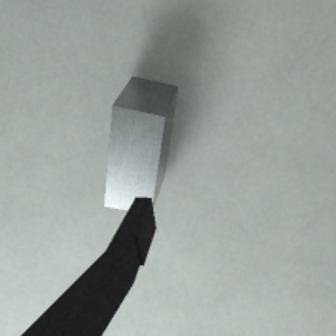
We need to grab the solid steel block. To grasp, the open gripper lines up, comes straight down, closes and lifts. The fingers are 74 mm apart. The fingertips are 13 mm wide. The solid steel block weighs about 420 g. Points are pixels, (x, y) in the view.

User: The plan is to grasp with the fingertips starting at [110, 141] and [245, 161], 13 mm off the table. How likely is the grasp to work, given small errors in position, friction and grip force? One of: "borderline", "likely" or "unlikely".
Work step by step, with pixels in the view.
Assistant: Way in: clear.
The fingers overlap it by 23 mm from their tips.
Width at the pads: 24 mm
Once gripped, the pads press on it head-on.
Weight: about 420 g
Center of mass: [141, 145], 3 mm horizontally from the middle of where it's gripped
The pads can hold that.
Answer: likely
